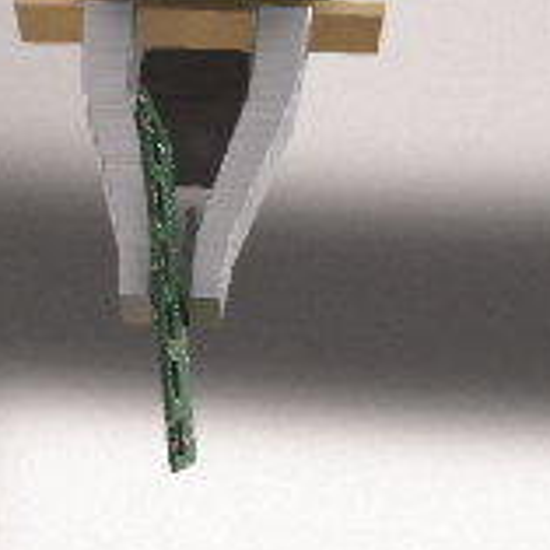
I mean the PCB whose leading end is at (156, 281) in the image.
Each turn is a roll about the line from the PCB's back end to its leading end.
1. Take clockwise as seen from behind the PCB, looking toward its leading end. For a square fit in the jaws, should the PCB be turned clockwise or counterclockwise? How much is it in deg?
counterclockwise, 8°
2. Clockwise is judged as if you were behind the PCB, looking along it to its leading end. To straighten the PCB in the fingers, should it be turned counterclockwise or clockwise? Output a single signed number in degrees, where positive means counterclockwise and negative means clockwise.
8
